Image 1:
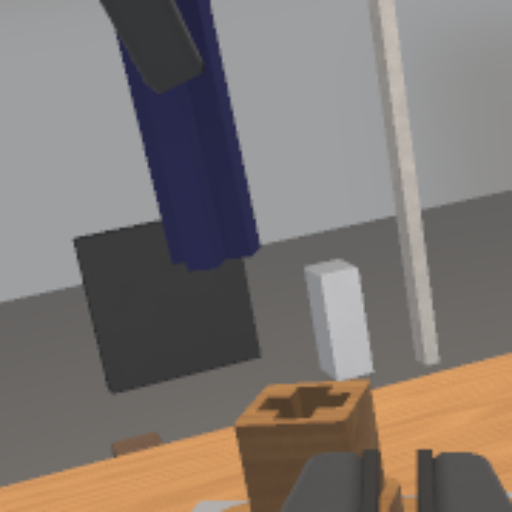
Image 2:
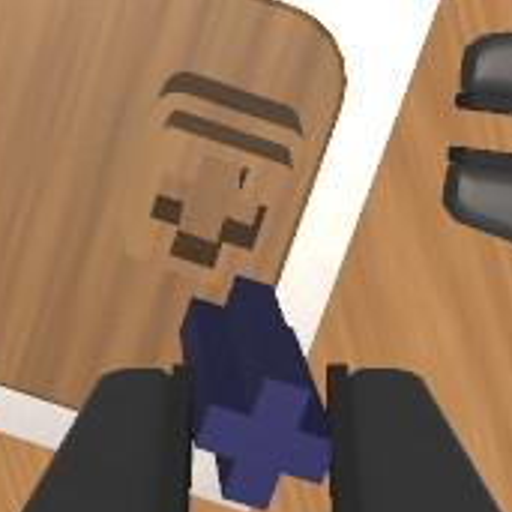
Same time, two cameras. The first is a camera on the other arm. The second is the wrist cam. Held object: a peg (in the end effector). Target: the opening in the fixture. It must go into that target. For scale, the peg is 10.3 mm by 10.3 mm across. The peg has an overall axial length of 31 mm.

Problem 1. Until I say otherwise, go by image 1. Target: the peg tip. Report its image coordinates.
(216, 255)
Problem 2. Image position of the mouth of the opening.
(303, 402)
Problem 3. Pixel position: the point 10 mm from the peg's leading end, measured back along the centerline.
(198, 174)
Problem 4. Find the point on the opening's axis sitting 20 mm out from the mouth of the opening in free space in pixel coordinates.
(277, 252)
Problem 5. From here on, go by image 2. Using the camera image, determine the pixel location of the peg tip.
(236, 329)
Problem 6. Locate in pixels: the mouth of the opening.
(208, 212)
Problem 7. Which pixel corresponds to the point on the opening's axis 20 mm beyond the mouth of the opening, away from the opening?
(203, 251)
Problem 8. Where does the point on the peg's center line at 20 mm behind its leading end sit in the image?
(254, 398)
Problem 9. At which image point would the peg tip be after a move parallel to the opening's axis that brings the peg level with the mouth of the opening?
(237, 278)
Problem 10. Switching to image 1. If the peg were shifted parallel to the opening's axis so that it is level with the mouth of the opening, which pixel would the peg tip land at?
(248, 419)
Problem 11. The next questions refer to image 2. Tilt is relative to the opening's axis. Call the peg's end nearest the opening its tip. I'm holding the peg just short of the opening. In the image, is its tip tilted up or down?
Up
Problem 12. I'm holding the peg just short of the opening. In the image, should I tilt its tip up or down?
Down
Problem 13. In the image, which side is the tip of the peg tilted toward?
Left
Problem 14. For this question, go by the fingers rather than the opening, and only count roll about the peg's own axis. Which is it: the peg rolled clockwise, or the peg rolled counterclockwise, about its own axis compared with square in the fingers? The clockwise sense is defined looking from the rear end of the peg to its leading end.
clockwise
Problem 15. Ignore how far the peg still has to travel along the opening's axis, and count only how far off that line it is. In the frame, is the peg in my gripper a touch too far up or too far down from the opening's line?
down
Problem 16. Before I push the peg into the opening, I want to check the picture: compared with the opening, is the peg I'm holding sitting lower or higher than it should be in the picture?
lower
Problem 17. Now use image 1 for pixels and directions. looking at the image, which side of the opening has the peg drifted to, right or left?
left
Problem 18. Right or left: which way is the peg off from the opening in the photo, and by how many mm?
Left, 7 mm
